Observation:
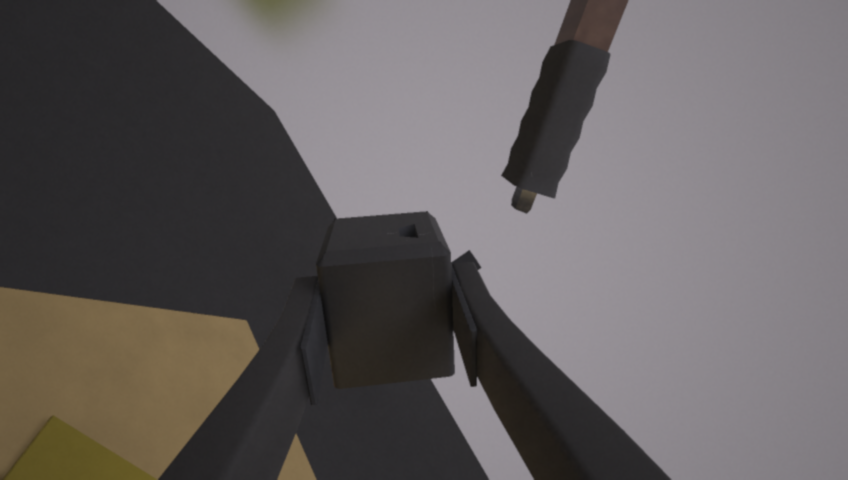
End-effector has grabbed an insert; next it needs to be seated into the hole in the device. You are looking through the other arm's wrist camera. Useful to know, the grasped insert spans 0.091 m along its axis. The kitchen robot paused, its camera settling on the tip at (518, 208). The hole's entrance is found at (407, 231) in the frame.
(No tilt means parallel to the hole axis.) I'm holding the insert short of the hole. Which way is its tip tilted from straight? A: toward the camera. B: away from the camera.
A
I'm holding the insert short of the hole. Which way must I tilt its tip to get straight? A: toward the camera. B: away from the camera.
B
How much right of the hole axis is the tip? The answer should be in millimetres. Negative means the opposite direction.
27
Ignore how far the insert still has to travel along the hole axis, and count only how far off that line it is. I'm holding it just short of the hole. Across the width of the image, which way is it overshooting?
To the right.
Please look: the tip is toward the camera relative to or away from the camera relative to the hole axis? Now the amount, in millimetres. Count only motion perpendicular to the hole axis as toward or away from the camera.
Away, 14 mm
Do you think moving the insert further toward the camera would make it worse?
No
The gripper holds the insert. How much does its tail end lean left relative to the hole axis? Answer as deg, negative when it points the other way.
-20
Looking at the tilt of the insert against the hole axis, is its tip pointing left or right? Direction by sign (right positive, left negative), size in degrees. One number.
-20
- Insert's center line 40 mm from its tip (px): (580, 45)
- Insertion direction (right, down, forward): [0.05, 0.94, 0.34]
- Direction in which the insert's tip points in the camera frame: [-0.30, 0.91, 0.28]
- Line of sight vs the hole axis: 71°
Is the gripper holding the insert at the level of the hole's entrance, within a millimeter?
Yes
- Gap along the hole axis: 1 mm
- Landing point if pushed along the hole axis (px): (517, 211)
